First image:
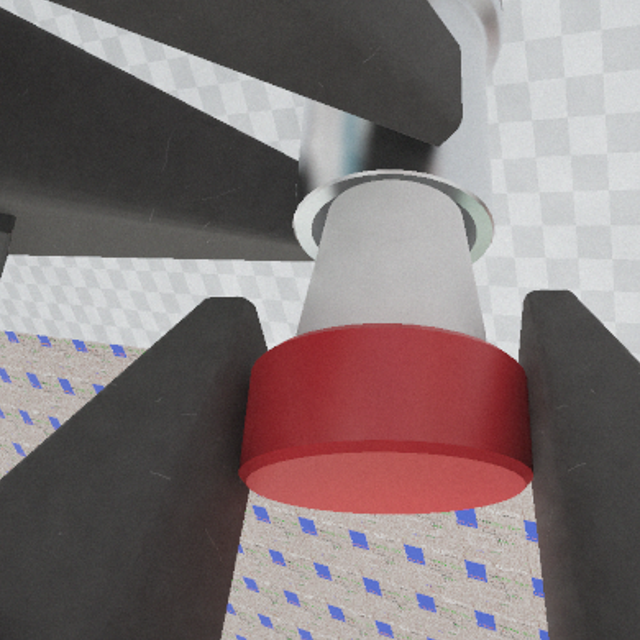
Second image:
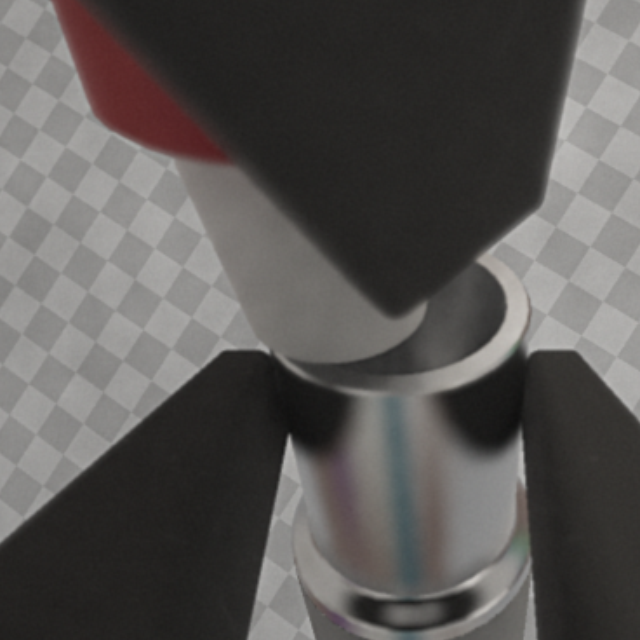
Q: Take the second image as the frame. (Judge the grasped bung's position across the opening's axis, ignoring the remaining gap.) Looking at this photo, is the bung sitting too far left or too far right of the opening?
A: It's sitting too far left.
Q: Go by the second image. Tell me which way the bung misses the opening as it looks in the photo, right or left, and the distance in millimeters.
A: Left, 7.1 millimeters
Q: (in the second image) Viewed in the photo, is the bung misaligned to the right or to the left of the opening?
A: Left
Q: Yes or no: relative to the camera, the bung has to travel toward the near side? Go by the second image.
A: No
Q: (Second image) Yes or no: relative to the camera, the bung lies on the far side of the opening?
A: No
